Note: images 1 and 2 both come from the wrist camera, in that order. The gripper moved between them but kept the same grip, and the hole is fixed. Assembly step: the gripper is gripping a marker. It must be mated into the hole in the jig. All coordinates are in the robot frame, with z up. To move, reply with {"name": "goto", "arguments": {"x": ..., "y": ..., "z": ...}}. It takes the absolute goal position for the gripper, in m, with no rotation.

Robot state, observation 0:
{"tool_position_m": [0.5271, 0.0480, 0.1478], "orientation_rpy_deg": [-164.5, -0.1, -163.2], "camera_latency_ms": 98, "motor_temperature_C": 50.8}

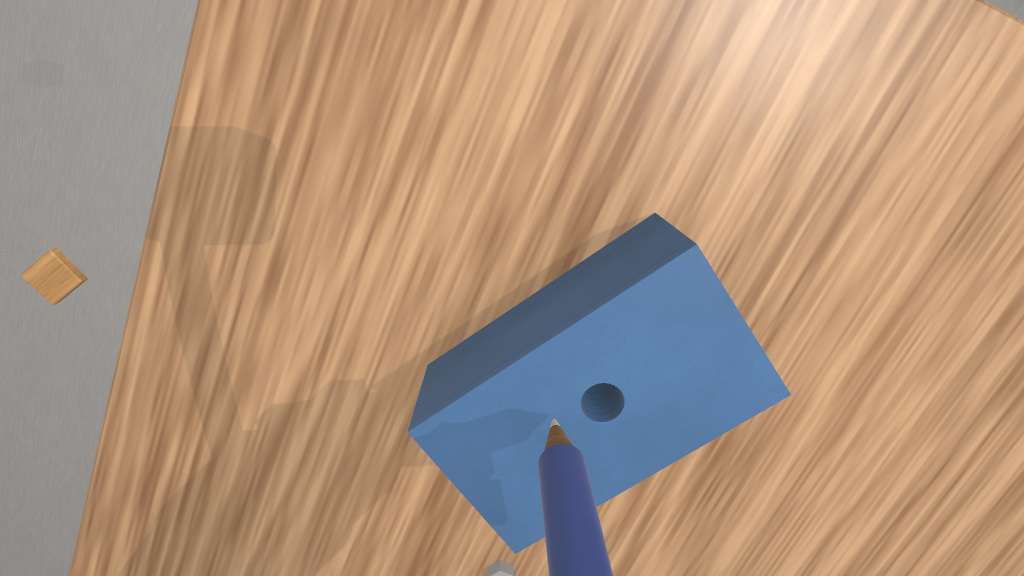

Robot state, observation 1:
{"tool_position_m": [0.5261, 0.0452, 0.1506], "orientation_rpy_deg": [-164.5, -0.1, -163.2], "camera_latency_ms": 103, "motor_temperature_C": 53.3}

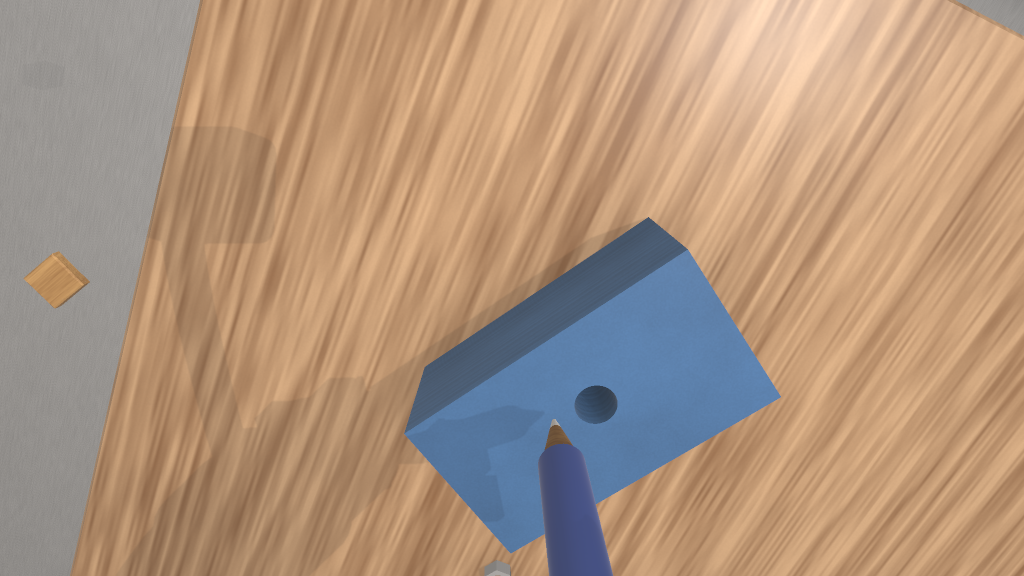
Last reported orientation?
[-164.5, -0.1, -163.2]
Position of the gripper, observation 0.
[0.5271, 0.0480, 0.1478]
